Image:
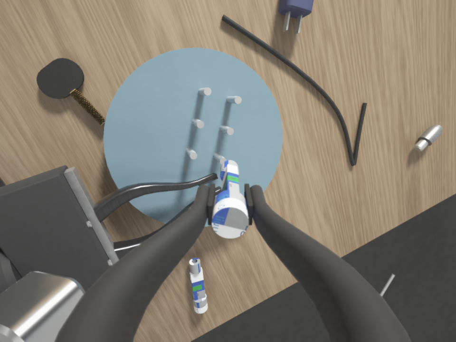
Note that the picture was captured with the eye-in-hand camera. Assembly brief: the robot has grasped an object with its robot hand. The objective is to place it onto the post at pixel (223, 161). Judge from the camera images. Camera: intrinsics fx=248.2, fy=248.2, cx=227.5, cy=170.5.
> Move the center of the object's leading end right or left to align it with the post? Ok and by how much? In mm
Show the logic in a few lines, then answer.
Leading end at (229, 168), post at (223, 161)
Gap along the axis ≈ 40.5 mm
Pushed straight on, it lands at (214, 155)
Its miss has a component of 8.8 px left
Scale that way ≈ 1.17 px/mm
Offset = 8.8 / 1.17 = 7.5 mm
=> right, 7.5 mm
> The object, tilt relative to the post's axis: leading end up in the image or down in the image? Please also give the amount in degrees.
up, 5°
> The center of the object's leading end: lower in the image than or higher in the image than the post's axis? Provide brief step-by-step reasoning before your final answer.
Leading end at (229, 168), post at (223, 161)
Gap along the axis ≈ 40.5 mm
Pushed straight on, it lands at (214, 155)
Its miss has a component of 6.5 px up in the image
Scale that way ≈ 1.18 px/mm
Offset = 6.5 / 1.18 = 5.5 mm
=> higher
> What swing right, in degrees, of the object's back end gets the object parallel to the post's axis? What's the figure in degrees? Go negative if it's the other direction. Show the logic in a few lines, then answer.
Leading end at (229, 168)
50 mm back along its center line: (229, 205)
If it were straight, that would be at (260, 195)
The difference has a component of 29.1 px left
At about 1.96 px/mm, that's 29.1 / 1.96 = 14.8 mm
Its back end leans asin(14.8 / 50) = 17° that way, so its leading end points right
=> 17
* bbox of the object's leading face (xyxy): [220, 159, 238, 176]
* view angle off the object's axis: 21°
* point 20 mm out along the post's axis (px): (230, 167)
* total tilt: 18°
